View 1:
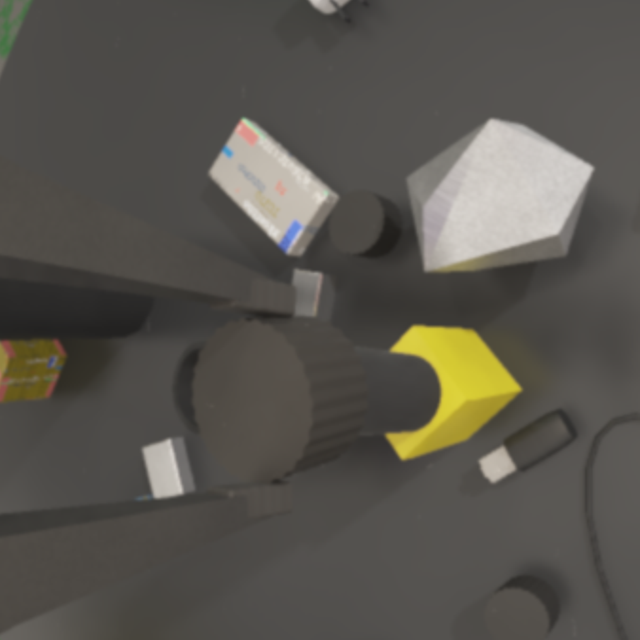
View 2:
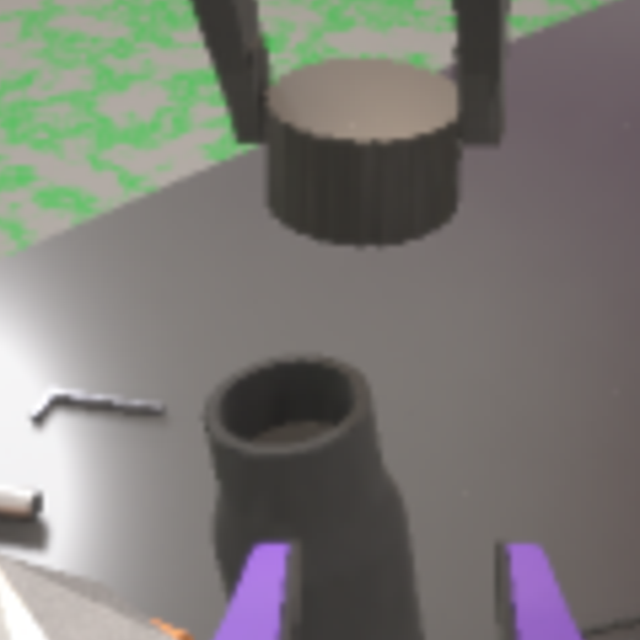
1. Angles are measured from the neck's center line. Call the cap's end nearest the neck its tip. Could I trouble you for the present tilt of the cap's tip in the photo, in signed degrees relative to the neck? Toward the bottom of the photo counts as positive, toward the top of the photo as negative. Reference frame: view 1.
-8°
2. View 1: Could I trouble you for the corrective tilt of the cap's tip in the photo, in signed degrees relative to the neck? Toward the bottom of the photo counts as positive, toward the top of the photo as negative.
+8°
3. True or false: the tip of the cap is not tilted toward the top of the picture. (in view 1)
False
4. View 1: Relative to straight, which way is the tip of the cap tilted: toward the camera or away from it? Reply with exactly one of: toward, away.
away
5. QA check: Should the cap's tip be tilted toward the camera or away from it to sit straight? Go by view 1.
The tip should be tilted 3° toward the camera.
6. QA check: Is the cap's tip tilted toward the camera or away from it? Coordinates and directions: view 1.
The tip is tilted 3° away from the camera.
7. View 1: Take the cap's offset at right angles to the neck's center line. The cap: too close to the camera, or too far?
Too close
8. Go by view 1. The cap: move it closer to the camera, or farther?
Farther
